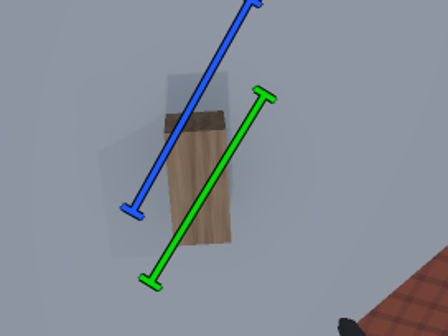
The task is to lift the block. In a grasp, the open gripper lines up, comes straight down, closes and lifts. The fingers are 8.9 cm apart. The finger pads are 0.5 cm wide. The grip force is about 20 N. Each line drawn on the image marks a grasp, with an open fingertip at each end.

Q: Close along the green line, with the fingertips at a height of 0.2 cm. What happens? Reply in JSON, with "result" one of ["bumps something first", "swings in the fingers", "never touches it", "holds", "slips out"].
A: {"result": "slips out"}
